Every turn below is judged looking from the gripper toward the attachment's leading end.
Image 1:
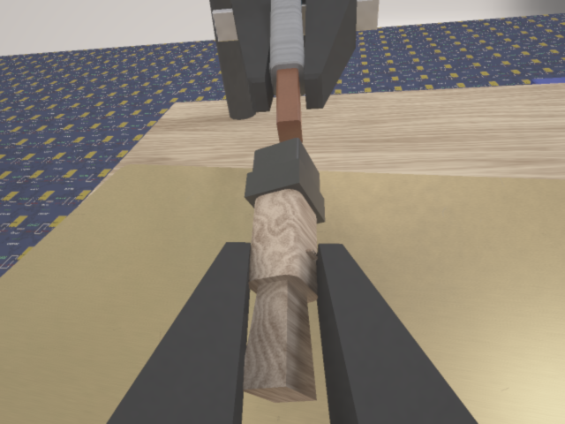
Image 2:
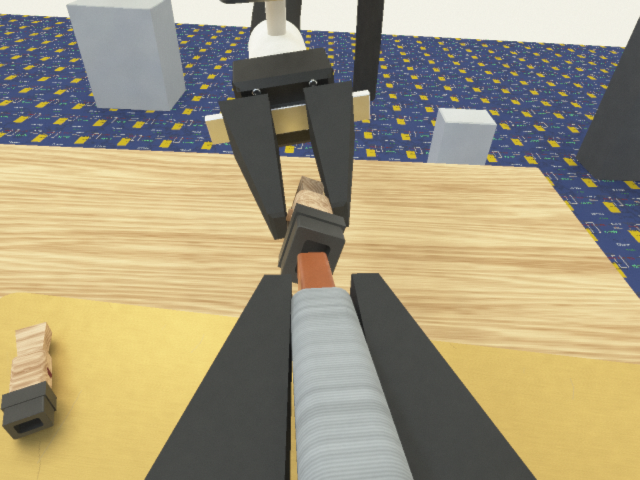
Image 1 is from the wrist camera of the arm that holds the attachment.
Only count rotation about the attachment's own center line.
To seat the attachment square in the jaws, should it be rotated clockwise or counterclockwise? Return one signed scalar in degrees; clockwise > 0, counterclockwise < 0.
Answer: +28
